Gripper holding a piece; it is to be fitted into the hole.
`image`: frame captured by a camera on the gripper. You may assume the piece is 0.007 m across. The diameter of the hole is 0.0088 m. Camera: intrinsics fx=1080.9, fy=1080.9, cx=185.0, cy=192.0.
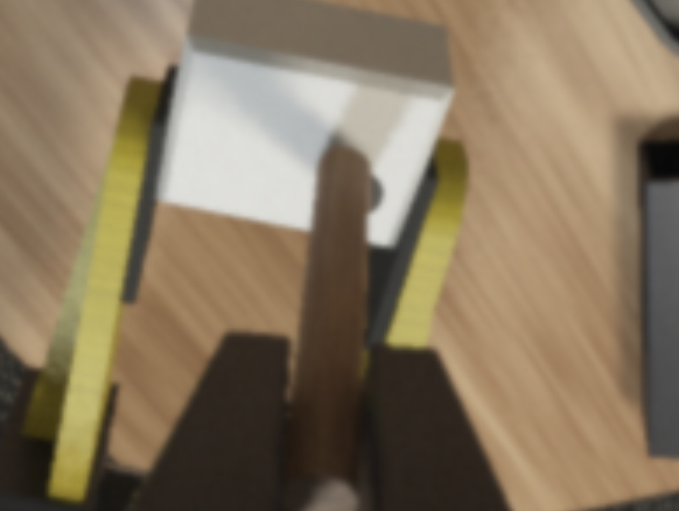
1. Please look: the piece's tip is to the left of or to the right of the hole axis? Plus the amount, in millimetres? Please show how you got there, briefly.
Tip at (343, 169), hole at (349, 193)
Gap along the axis ≈ 0.2 mm
Pushed straight in, it lands at (343, 167)
Its miss has a component of 6.0 px to the left
Scale that way ≈ 8.0 px/mm
Offset = 6.0 / 8.0 = 0.8 mm
Final answer: Left, 0.8 mm
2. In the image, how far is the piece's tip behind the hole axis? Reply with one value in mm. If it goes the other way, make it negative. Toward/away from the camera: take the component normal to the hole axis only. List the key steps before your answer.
Tip at (343, 169), hole at (349, 193)
Gap along the axis ≈ 0.2 mm
Pushed straight in, it lands at (343, 167)
Its miss has a component of 25.6 px toward the viewer
Scale that way ≈ 6.23 px/mm
Offset = 25.6 / 6.23 = 4.1 mm
Final answer: -4.1
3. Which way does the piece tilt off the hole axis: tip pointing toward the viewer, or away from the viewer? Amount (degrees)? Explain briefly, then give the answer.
If it were straight, the piece would be seen about 37° from end-on
It's seen about 37° from end-on
Its tail end leans 37 - 37 = 0°
Final answer: 0°
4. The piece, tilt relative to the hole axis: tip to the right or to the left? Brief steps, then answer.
Tip at (343, 169)
30 mm back along its center line: (330, 341)
If it were straight, that would be at (341, 345)
The difference has a component of 11.5 px to the left
At about 9.74 px/mm, that's 11.5 / 9.74 = 1.2 mm
Its tail end leans asin(1.2 / 30) = 2° that way, so its tip points to the right
Final answer: Right
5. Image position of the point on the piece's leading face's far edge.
(343, 191)
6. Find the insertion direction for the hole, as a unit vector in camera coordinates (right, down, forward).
[0.12, -0.62, 0.77]
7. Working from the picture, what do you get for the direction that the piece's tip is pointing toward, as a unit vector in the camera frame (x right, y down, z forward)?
[0.16, -0.61, 0.77]
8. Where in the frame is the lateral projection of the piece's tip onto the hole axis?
(349, 194)
